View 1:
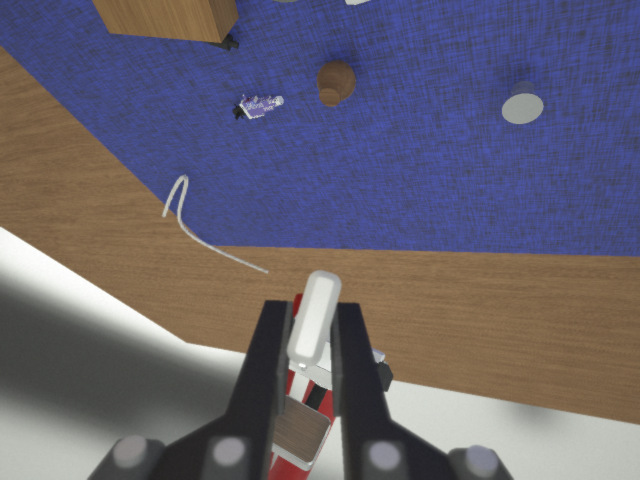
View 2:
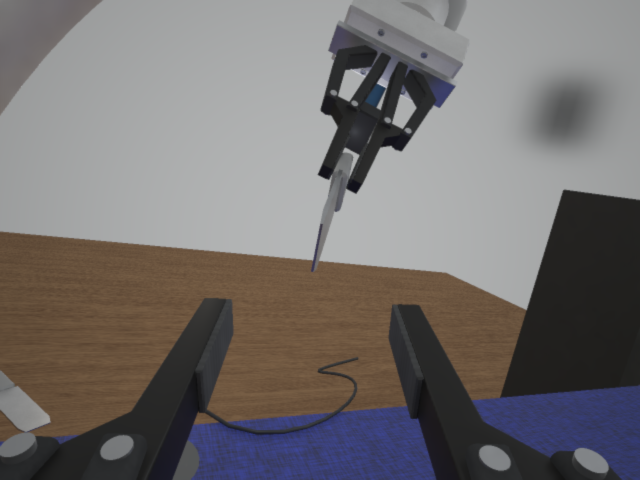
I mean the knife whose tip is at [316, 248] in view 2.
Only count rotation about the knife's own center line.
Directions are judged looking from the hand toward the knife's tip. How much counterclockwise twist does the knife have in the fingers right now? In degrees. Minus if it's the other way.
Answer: -15
